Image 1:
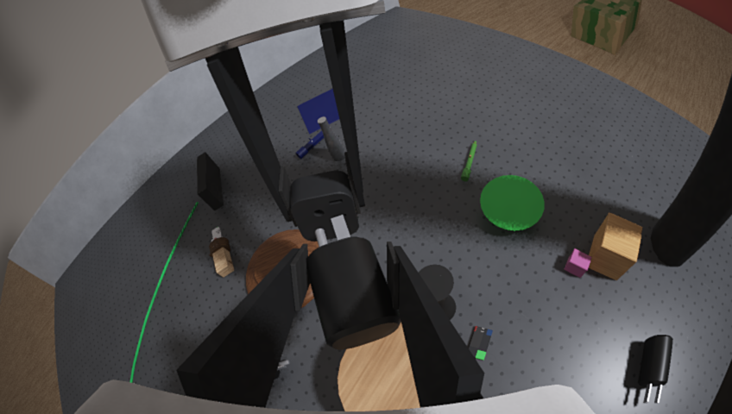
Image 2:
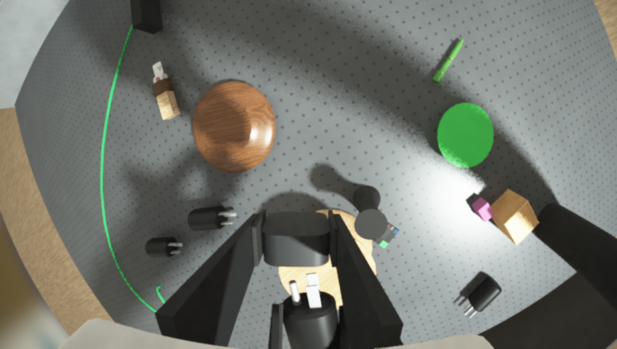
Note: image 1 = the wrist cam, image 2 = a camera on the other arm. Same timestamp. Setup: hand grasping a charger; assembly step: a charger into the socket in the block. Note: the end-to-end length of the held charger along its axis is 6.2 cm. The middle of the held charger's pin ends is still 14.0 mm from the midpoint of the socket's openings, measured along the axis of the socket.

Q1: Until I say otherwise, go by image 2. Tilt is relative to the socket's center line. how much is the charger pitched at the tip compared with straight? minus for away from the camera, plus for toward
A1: +2°
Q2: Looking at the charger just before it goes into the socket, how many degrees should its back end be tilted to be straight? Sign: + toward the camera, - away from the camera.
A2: +2°
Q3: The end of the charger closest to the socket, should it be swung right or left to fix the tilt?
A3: It should be swung right.
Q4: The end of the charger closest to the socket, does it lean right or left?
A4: It leans left.
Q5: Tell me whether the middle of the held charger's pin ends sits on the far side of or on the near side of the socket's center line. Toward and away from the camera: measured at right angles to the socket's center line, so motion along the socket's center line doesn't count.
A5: Near side
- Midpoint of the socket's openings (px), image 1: (329, 211)
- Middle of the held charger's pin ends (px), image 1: (329, 227)
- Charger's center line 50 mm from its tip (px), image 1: (357, 313)
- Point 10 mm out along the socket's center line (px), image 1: (330, 225)
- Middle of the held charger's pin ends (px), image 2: (302, 280)
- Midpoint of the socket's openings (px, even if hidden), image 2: (302, 256)
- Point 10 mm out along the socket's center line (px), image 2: (302, 271)
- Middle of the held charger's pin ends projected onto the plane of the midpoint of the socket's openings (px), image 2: (302, 258)
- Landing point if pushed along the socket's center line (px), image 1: (327, 207)
